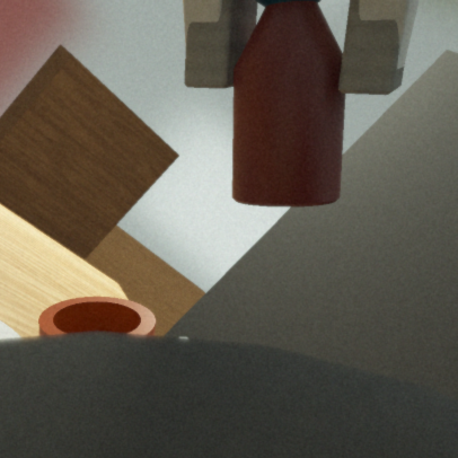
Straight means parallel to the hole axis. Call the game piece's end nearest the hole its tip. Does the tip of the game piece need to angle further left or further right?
Further left

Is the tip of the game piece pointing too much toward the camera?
Yes

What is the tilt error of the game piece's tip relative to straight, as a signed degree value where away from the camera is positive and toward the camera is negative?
-6°

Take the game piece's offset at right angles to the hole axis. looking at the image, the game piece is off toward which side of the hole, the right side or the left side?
the right side

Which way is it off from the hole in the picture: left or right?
Right

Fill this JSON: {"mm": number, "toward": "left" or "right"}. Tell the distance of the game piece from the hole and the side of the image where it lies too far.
{"mm": 29, "toward": "right"}

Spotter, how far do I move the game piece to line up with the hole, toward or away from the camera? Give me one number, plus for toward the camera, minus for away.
-10 mm

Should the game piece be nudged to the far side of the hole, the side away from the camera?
Yes
